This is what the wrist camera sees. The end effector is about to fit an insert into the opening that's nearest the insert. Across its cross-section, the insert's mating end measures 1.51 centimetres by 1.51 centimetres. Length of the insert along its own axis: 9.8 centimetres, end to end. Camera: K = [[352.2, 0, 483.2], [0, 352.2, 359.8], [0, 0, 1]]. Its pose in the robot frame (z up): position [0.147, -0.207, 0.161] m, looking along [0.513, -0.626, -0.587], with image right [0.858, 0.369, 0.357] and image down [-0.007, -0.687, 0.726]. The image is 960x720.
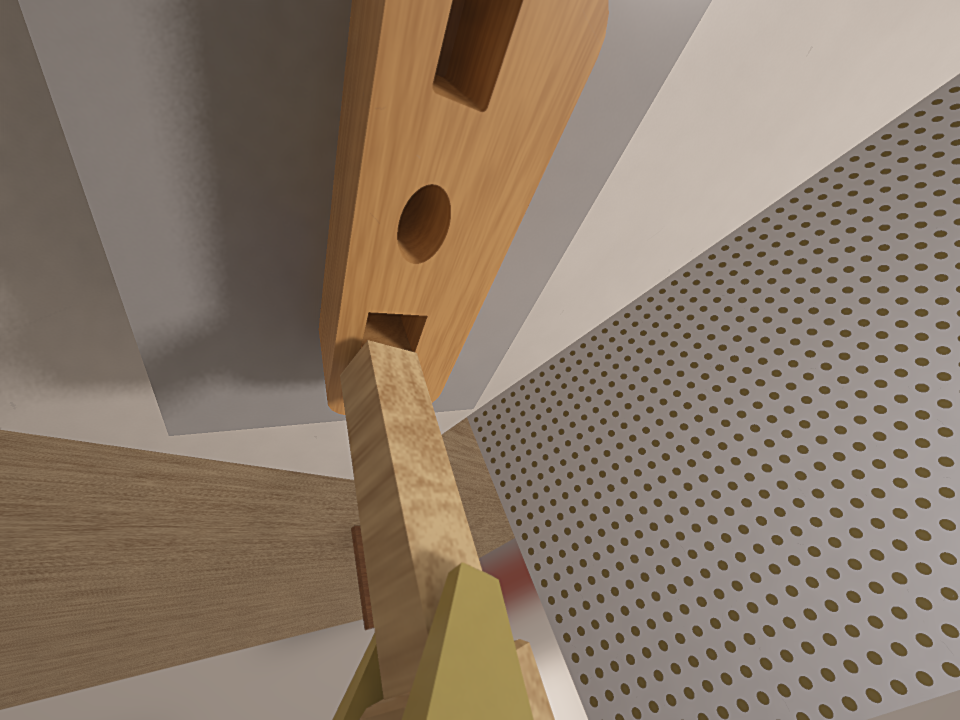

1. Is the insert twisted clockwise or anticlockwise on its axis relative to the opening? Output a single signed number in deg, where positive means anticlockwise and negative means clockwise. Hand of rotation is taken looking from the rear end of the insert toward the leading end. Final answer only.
-19

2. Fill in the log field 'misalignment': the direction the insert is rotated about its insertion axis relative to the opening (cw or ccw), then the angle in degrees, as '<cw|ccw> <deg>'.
cw 19

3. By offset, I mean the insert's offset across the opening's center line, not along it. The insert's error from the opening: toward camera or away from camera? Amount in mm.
Away from camera, 6 mm.

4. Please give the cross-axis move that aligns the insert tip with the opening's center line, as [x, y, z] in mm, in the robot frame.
[2.8, 8.0, 0.0]

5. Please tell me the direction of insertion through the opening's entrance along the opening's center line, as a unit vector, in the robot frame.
[0.00, 0.00, -1.00]

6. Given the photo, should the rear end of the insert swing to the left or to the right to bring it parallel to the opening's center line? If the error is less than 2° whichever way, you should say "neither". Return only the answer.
neither

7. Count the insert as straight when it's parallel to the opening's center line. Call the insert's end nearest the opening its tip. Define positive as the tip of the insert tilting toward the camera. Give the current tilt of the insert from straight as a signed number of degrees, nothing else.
3

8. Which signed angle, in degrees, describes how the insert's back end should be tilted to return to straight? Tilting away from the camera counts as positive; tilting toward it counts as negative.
-3°

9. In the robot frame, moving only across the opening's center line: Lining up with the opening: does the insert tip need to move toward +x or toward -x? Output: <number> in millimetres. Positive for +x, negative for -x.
3

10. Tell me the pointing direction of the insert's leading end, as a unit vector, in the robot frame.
[0.00, 0.06, -1.00]

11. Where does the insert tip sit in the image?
[378, 363]

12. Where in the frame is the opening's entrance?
[393, 336]

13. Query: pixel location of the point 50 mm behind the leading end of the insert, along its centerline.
[421, 558]

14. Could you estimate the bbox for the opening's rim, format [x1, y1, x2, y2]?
[359, 312, 427, 356]

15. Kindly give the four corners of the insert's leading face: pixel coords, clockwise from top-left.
[367, 338], [416, 352], [388, 383], [339, 374]

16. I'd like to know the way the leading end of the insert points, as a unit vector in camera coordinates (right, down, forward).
[-0.33, -0.77, 0.55]

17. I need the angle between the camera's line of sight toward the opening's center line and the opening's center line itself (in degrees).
45°

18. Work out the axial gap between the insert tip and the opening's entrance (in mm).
2 mm

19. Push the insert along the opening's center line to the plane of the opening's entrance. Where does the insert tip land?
[377, 356]
